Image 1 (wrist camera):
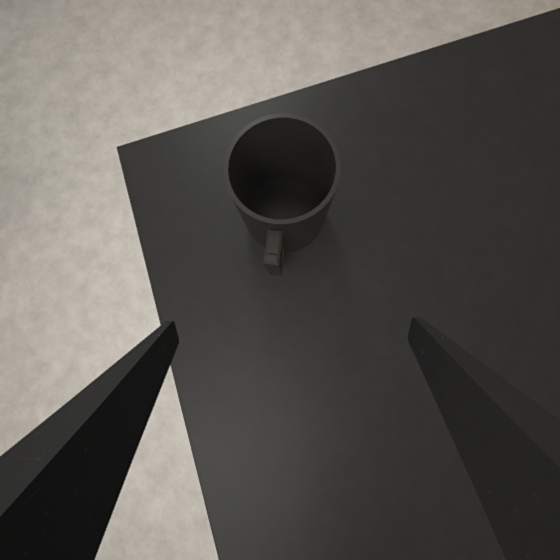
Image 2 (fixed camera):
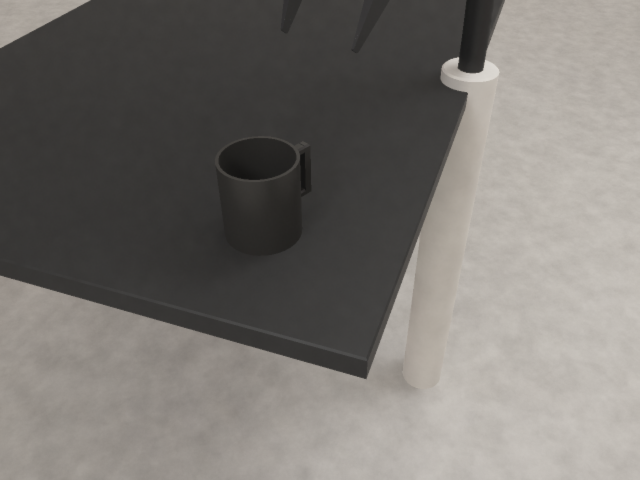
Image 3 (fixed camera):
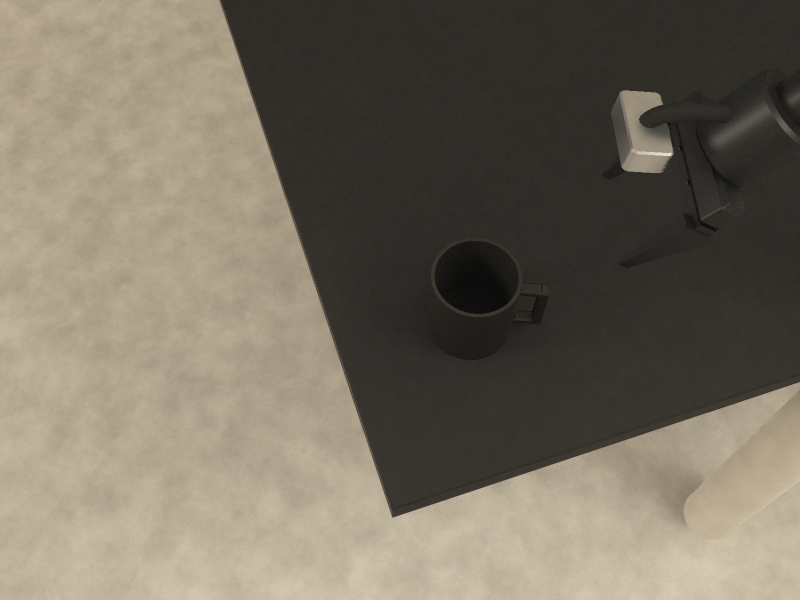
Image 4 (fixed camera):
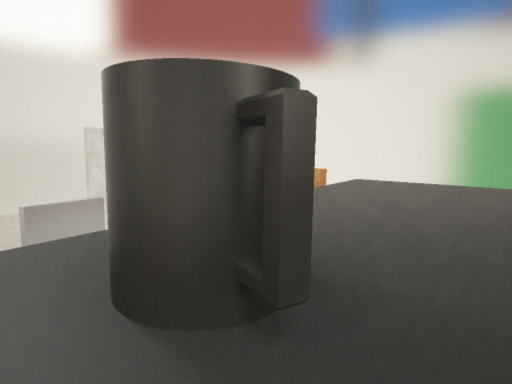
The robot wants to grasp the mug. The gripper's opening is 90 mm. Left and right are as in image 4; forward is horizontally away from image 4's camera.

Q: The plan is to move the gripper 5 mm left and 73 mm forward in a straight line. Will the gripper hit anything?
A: No
